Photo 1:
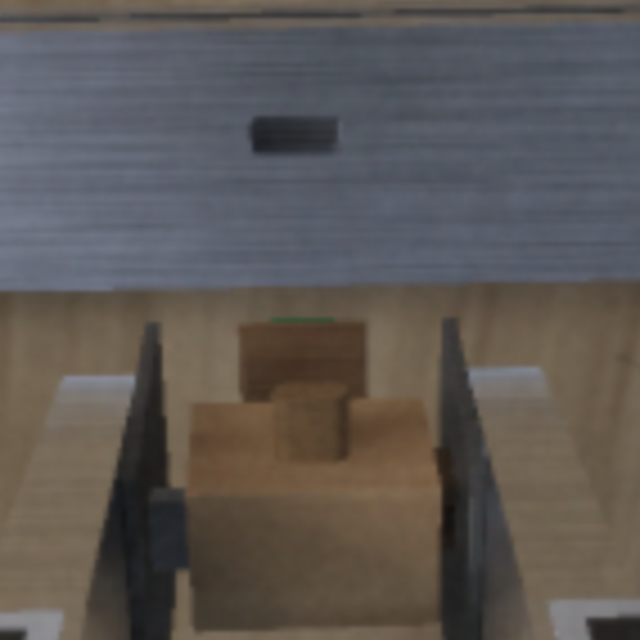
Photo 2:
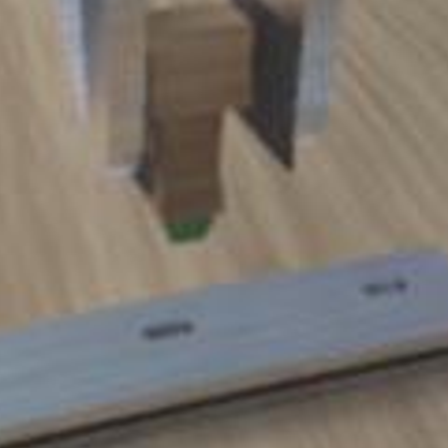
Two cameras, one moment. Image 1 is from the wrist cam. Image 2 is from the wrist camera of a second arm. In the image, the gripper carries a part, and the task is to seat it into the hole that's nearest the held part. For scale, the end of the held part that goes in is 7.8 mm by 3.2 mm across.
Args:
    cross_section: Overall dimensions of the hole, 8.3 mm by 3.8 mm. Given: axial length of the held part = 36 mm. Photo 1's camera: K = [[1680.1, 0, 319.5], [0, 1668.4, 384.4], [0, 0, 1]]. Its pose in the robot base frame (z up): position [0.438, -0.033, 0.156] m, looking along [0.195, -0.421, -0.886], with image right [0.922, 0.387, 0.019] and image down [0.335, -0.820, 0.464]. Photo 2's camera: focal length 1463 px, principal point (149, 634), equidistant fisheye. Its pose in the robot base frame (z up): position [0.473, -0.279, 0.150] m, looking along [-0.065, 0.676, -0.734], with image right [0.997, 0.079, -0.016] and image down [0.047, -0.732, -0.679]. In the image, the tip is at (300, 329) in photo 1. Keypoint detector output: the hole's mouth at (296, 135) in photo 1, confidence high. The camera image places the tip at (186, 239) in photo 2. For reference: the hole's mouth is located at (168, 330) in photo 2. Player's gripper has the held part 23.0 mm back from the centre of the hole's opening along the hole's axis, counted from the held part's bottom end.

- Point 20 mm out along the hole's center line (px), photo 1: (298, 216)
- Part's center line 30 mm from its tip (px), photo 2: (187, 58)
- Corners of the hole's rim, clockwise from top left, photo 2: (140, 329), (187, 319), (195, 331), (148, 341)
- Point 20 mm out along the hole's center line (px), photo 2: (167, 227)
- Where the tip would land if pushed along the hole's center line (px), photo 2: (186, 359)
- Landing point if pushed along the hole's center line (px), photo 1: (298, 223)
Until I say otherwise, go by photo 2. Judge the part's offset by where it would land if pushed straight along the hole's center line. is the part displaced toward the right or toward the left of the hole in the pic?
toward the right
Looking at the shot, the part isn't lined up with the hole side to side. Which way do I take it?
Left
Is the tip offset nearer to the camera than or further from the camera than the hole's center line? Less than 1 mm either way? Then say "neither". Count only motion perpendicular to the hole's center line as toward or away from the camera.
Nearer
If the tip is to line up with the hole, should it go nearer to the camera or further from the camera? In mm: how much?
Further, 8.3 mm
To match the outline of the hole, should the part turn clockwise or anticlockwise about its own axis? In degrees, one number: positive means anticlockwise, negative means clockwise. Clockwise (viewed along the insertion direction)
0
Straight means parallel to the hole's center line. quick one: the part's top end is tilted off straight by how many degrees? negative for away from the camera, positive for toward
-2°
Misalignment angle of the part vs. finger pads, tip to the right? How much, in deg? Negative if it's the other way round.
-1
